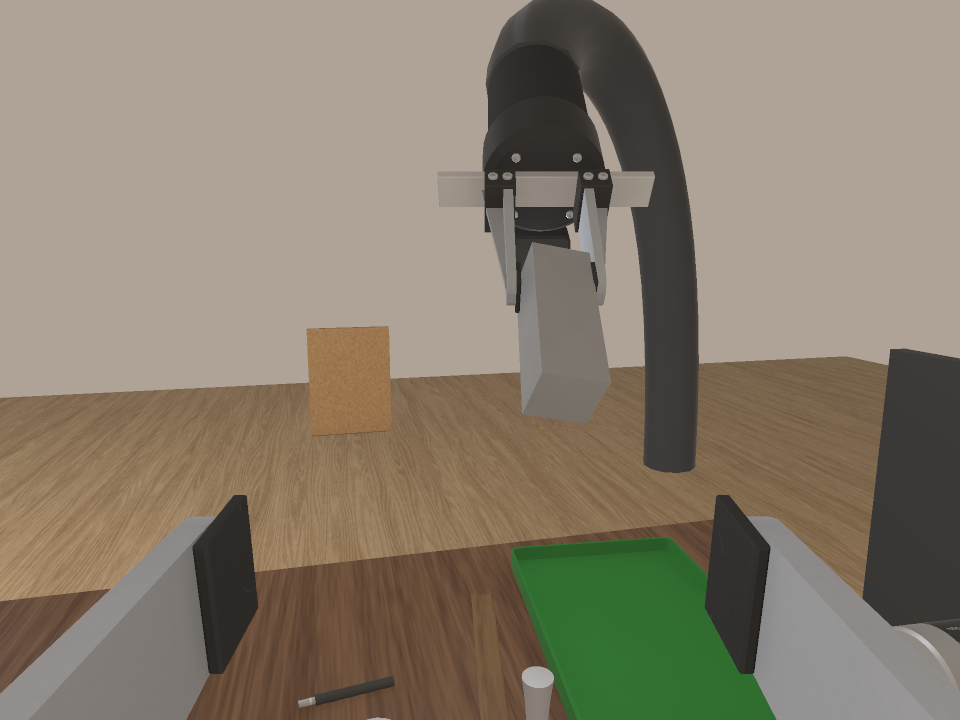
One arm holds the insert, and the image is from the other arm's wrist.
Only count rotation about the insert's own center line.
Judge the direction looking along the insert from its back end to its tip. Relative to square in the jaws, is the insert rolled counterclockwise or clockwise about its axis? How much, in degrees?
counterclockwise, 13 deg
